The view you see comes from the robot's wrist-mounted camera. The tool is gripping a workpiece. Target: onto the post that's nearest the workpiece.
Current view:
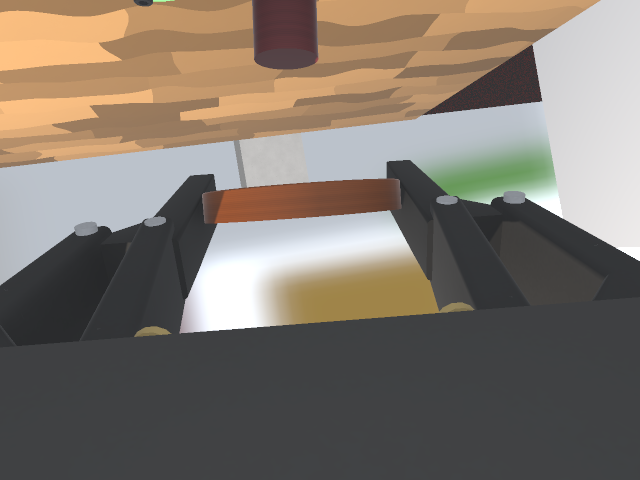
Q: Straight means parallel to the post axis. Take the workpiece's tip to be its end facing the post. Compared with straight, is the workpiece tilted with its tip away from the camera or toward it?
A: It's tilted with its tip toward the camera.

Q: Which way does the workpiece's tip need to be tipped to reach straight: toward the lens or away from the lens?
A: Away from the lens, by 2°.

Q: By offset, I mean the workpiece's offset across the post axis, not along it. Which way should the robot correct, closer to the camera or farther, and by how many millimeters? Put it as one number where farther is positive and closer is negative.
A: +1 mm

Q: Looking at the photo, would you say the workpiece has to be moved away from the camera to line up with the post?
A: Yes

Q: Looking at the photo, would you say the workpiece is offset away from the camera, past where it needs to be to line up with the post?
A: No

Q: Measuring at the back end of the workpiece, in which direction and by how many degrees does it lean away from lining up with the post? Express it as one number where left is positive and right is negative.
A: -2°

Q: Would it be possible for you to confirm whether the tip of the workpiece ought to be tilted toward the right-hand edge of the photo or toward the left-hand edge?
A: It ought to be tilted toward the right-hand edge.

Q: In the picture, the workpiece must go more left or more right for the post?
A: More left

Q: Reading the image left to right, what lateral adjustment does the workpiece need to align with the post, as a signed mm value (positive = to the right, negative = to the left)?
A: -3 mm

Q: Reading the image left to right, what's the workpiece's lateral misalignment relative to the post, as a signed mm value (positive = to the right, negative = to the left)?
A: +3 mm
